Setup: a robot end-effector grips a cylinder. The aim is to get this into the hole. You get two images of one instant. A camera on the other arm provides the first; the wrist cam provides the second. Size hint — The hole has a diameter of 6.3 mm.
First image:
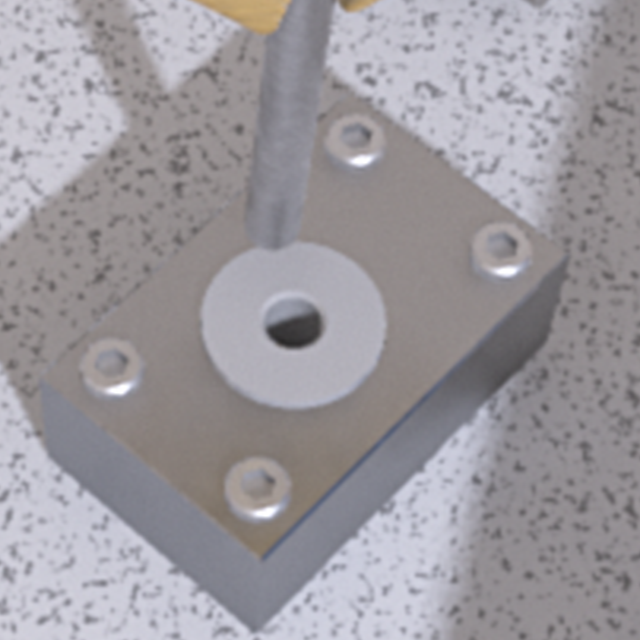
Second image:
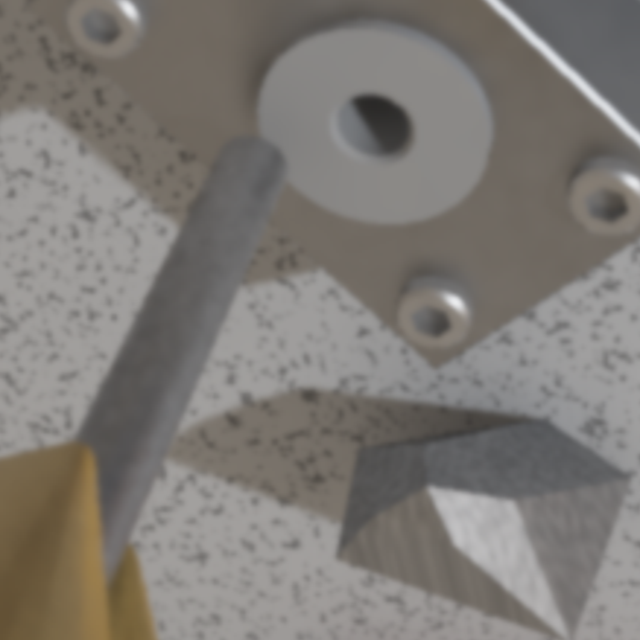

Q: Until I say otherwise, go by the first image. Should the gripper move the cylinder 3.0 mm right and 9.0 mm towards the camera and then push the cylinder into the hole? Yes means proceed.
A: No. Tilt the cylinder's tail end 2° left, pivoting on its tip. Then make that move, and guide it straight in.
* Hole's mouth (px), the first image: [293, 320]
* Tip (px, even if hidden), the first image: [271, 228]
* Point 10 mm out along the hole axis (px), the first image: [297, 273]
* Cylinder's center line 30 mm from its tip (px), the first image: [293, 66]
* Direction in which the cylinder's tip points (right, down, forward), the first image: [-0.01, 0.48, 0.88]
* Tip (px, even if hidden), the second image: [254, 163]
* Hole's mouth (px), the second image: [372, 129]
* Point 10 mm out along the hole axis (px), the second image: [347, 202]
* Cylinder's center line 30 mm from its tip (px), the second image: [138, 408]
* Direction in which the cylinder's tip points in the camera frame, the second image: [0.22, -0.43, 0.88]
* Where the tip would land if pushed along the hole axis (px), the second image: [265, 137]
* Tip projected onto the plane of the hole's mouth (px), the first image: [270, 246]
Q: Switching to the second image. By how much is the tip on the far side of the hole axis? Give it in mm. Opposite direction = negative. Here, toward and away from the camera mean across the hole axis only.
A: 4.9
